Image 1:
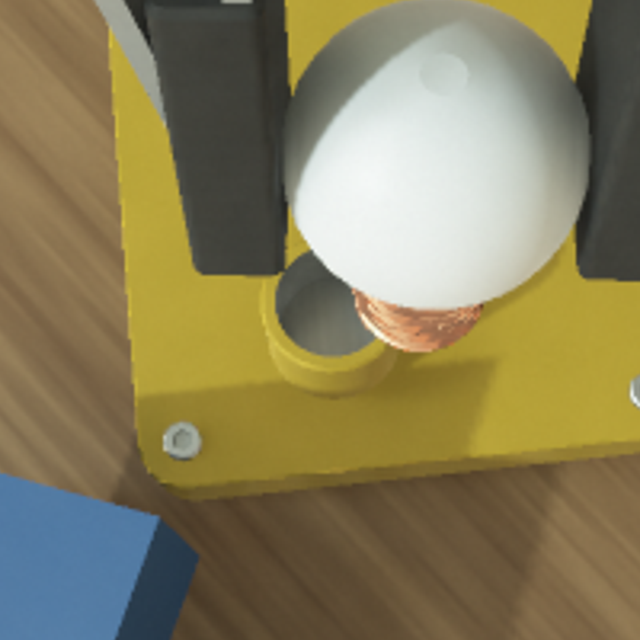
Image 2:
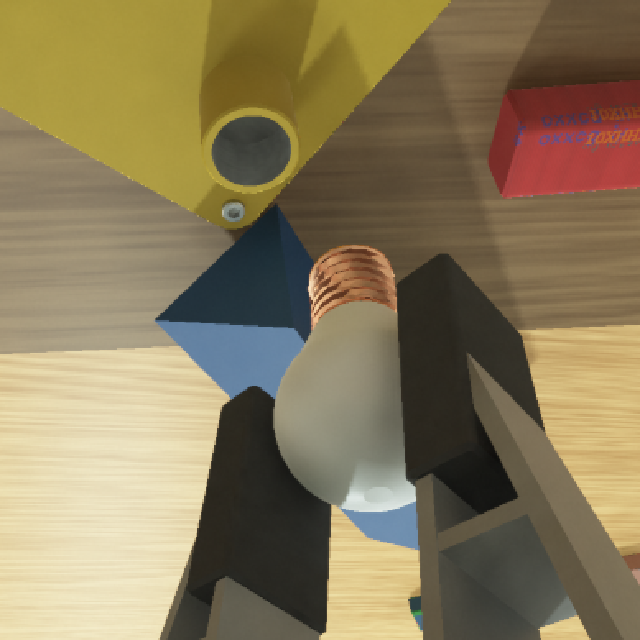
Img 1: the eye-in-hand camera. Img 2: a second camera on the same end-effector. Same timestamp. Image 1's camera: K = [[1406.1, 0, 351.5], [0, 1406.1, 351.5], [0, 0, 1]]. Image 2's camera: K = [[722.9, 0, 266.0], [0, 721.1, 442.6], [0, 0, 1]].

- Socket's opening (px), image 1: [332, 300]
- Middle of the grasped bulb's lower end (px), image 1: [419, 292]
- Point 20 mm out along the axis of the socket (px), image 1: [328, 243]
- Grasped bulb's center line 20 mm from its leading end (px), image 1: [430, 191]
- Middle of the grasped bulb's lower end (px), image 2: [350, 276]
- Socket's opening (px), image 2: [251, 152]
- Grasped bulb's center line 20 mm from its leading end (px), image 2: [363, 381]
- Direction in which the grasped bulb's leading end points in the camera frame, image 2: [-0.01, -0.79, 0.62]
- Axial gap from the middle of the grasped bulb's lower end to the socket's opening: 30.3 mm
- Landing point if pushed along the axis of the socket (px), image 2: [322, 147]
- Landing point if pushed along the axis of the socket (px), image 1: [407, 371]
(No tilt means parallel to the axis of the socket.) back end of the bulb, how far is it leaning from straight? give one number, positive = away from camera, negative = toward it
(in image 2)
-4.9°
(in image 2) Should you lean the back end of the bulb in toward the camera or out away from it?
away
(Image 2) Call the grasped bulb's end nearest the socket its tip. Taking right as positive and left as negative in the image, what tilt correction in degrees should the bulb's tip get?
-3.4°
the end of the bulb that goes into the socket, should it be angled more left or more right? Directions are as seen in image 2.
left
